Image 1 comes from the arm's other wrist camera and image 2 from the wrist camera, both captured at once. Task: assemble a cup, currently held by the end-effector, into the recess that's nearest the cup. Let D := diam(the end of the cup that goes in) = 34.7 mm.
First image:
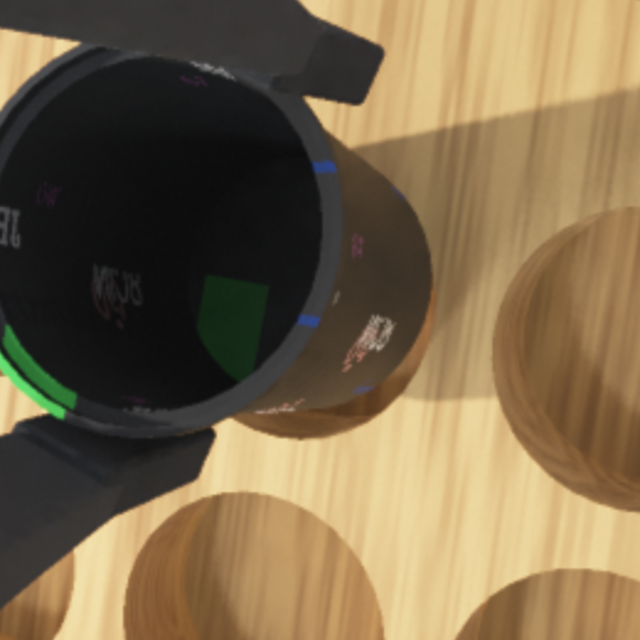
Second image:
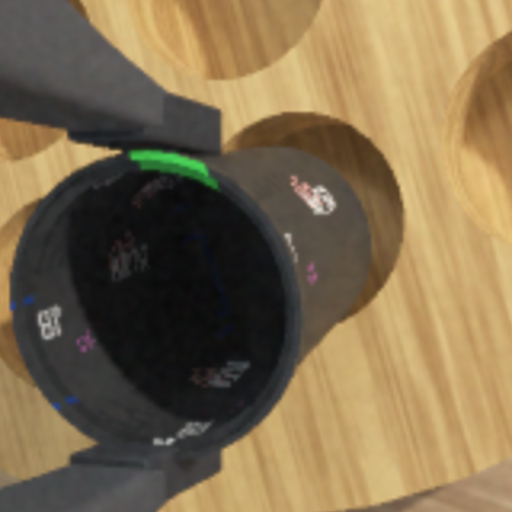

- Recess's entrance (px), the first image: x=296, y=297
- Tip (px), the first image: x=304, y=278
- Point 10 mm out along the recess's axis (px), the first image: x=270, y=302
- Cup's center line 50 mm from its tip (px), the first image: x=167, y=236
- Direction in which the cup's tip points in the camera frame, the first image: [0.29, 0.11, 0.95]
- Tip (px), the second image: x=274, y=245
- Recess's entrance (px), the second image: x=295, y=222
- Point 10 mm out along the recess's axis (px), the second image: x=278, y=221
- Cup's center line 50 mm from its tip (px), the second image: x=168, y=300
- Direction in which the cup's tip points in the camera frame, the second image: [0.32, -0.18, 0.93]
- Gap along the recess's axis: 6 mm
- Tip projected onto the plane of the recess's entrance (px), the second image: x=284, y=245
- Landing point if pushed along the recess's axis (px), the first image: x=320, y=276
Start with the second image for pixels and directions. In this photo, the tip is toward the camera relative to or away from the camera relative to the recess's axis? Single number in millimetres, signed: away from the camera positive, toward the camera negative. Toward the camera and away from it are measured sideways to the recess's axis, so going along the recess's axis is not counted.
+2
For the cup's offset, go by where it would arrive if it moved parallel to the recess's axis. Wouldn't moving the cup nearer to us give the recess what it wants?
Yes
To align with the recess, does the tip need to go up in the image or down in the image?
Up
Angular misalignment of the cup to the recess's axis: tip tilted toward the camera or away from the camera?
Away
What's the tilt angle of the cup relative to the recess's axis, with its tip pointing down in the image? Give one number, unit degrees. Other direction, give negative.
-8.4
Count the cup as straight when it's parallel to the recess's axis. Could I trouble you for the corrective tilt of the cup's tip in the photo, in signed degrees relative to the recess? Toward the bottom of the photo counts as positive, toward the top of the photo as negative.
+8.4°
